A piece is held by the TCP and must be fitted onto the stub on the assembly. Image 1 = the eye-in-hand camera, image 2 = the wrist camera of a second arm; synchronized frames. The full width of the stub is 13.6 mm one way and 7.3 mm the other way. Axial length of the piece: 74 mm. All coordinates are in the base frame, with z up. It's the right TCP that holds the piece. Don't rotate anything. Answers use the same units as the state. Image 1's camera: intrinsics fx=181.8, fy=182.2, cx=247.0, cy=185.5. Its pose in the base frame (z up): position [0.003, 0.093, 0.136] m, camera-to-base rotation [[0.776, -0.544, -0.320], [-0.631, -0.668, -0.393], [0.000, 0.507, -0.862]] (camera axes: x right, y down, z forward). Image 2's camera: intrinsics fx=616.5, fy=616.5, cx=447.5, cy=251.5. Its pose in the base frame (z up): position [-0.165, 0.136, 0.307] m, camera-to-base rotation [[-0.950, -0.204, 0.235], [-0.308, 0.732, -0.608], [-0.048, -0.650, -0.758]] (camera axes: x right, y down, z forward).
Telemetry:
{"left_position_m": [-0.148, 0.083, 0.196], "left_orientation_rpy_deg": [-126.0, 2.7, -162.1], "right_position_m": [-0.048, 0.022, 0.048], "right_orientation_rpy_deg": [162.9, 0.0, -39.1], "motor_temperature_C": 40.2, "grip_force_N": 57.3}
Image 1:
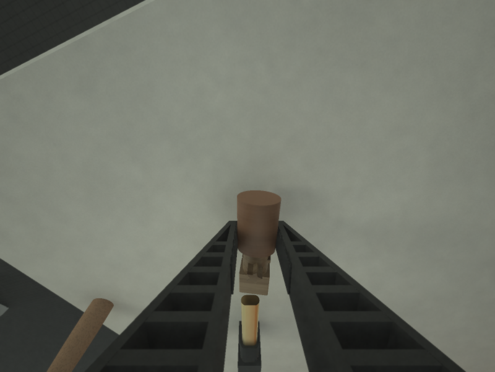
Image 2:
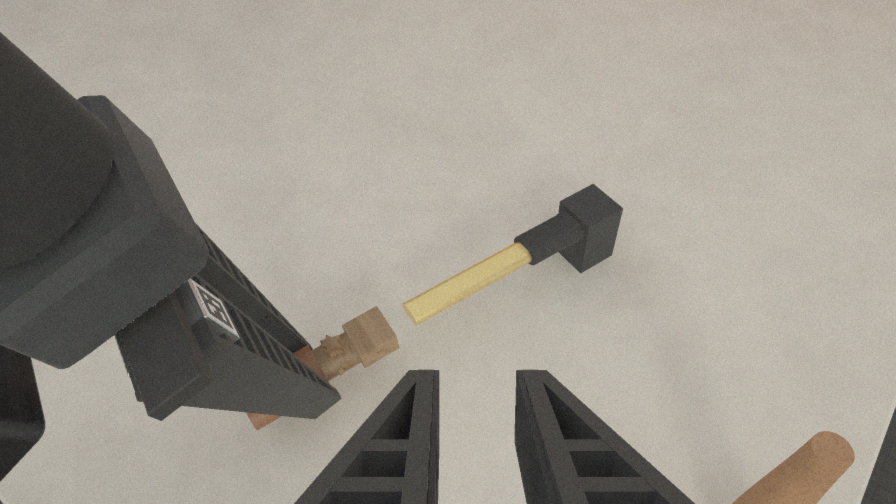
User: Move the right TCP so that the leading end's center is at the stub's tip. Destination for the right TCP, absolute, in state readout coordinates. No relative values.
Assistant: [-0.057, 0.015, 0.053]
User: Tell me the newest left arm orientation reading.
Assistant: [-126.0, 2.7, -162.1]
